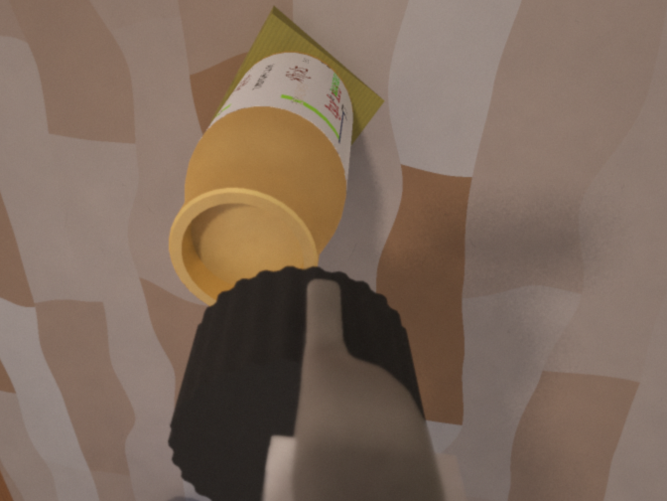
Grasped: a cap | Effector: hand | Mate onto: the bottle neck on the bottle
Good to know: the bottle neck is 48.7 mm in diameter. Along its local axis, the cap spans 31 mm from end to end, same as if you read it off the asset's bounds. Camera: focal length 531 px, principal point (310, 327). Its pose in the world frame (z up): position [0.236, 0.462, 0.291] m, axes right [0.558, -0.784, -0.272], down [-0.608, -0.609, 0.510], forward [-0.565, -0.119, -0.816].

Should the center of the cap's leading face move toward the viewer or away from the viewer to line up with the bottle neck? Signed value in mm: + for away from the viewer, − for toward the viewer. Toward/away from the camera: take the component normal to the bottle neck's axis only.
7.1

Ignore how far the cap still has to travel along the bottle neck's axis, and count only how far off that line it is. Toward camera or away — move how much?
7.1 mm away from the camera.

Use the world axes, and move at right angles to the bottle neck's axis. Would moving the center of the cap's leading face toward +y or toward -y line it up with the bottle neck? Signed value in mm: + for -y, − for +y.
-18.8

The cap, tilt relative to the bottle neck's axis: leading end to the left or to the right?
left

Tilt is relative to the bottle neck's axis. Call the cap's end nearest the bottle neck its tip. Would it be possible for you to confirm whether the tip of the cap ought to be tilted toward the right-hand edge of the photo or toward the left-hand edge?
It ought to be tilted toward the right-hand edge.

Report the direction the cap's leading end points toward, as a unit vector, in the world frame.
[-0.06, 0.28, -0.96]

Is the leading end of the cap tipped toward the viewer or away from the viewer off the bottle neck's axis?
away

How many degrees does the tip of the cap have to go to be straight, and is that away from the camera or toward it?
2°, toward the camera

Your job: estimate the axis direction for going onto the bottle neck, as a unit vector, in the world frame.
[0.00, 0.22, -0.98]

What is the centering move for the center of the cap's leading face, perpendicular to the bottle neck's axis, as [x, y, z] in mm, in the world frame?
[-14.4, 18.8, 4.3]
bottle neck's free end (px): (242, 259)
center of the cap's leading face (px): (301, 356)
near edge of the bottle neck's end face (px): (255, 195)
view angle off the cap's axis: 42 degrees
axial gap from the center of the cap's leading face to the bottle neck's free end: 45.2 mm
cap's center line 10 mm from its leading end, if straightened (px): (297, 384)
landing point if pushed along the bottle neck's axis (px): (316, 260)
